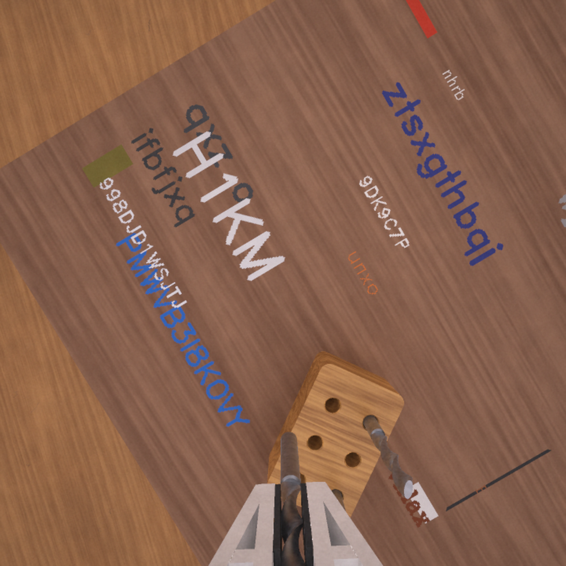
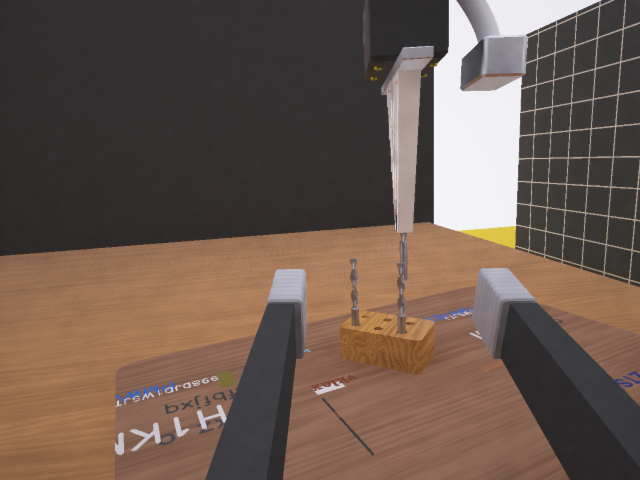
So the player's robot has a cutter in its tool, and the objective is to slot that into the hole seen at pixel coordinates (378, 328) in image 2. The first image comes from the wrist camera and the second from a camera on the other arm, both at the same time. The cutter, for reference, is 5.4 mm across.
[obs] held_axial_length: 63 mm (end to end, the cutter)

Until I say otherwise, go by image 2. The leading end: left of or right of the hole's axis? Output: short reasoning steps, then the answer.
Leading end at (403, 279), hole at (378, 328)
Gap along the axis ≈ 26.1 mm
Pushed straight in, it lands at (404, 313)
Its miss has a component of 26.6 px right
Scale that way ≈ 1.43 px/mm
Offset = 26.6 / 1.43 = 18.6 mm
Answer: right

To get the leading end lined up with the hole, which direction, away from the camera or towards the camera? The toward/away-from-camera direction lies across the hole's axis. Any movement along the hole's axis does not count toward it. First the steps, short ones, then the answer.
Image 2: leading end at (403, 279), hole at (378, 328)
Image 1: leading end at (288, 439), hole at (352, 460)
Let g be the gap along the axis, d the offset away from image 2's camera, and s the offset to the right in image 2
s ≈ 18.6 mm
In image 2 it looks 34.5 mm out along the axis: 0.92 g + 0.39 d - 0.01 s = 34.5
In image 1 it looks -17.6 mm across the axis (right is positive): -0.91 d + 0.41 s = -17.6
Solving: g = 26.0 mm, d = 27.7 mm
Answer: towards
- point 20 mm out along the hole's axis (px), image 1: (363, 488)
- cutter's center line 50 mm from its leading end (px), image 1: (293, 545)
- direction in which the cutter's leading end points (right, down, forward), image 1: [0.00, -0.04, 1.00]
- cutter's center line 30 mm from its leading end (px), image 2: (403, 239)
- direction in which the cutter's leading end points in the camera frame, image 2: [0.05, 0.98, 0.19]
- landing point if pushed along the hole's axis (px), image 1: (287, 410)

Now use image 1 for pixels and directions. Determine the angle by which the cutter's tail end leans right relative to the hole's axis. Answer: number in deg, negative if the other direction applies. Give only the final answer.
0
